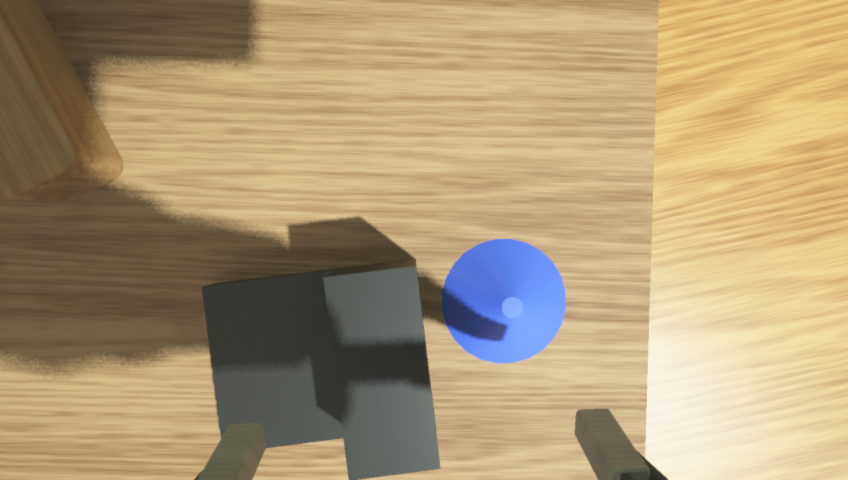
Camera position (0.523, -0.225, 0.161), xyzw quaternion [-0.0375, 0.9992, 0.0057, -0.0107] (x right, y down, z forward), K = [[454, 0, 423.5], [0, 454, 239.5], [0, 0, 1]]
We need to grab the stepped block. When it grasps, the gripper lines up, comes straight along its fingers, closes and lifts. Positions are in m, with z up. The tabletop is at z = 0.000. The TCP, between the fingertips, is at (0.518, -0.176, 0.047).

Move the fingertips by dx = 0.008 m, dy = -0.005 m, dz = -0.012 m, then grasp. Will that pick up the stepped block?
Yes.

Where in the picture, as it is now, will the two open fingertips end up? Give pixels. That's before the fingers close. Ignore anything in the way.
(252, 398) and (533, 386)

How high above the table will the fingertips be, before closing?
0.035 m
